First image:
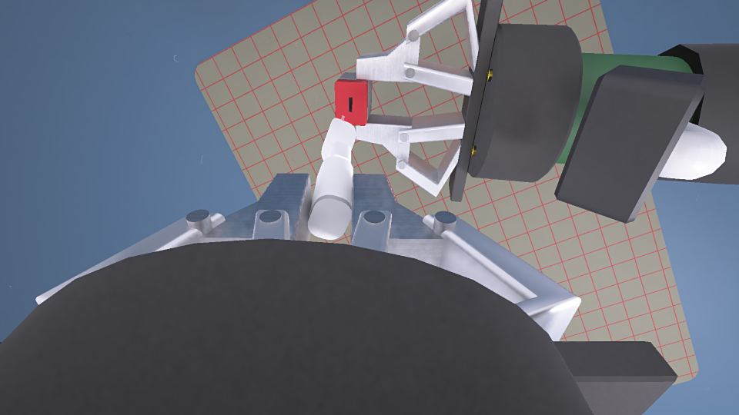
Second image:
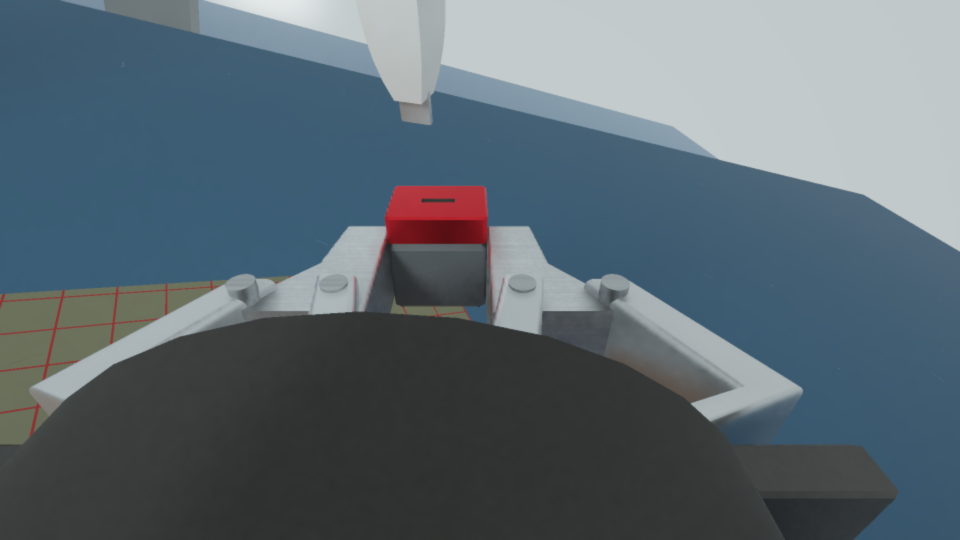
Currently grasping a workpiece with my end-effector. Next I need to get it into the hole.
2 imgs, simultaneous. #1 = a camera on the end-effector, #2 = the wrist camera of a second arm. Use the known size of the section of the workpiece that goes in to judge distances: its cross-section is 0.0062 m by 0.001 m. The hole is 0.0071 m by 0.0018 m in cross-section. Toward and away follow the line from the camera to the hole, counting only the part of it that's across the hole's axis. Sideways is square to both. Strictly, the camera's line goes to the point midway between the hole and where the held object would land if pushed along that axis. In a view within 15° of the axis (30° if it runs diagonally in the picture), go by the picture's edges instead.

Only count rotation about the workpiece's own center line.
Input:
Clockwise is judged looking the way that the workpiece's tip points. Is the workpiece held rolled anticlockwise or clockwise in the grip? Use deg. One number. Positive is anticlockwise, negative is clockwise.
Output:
-21
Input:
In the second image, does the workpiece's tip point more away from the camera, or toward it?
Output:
away
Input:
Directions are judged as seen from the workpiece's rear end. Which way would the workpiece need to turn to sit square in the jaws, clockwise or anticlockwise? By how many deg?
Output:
21 deg anticlockwise
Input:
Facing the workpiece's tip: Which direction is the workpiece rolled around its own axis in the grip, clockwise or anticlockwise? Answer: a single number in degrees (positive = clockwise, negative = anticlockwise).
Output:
-21
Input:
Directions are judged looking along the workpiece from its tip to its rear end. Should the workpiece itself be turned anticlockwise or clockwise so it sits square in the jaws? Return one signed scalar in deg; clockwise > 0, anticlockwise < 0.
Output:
21
